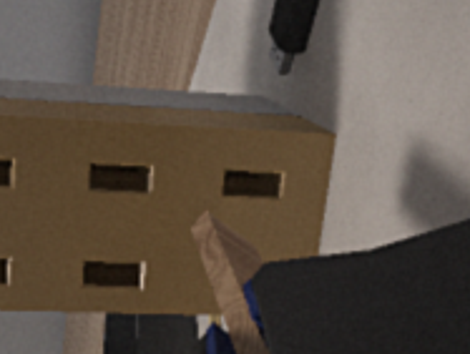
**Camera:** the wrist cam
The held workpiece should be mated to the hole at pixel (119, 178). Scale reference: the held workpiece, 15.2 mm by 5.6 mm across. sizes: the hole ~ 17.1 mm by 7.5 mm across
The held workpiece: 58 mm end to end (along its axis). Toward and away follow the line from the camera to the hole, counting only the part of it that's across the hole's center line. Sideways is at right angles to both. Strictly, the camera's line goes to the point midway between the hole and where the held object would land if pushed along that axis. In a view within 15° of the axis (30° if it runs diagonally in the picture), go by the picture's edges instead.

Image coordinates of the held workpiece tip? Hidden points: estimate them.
(222, 236)
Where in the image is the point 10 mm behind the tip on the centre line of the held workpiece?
(232, 258)
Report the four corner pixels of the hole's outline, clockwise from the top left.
(90, 164), (151, 167), (148, 192), (88, 190)
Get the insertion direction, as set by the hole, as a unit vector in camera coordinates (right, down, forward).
[-0.13, -0.27, 0.96]
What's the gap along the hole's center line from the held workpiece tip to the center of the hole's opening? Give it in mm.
Unclear from this far: probably 41 to 63 mm. A closer look would settle it.
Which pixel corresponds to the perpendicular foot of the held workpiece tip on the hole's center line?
(140, 226)
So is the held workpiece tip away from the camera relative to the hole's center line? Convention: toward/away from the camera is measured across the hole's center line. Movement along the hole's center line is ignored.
yes
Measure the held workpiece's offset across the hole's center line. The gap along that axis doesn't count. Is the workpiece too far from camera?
Yes
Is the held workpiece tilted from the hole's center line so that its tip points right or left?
right
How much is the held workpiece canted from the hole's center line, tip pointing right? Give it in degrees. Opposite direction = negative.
6
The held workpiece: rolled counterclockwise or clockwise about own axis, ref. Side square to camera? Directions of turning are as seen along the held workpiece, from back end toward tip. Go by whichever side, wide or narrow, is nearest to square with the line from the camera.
counterclockwise
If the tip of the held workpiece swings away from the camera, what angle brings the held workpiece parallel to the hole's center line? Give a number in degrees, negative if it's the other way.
8
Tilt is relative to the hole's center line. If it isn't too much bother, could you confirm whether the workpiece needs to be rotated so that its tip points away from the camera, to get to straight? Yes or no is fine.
Yes
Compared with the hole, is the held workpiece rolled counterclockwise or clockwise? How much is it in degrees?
34° clockwise
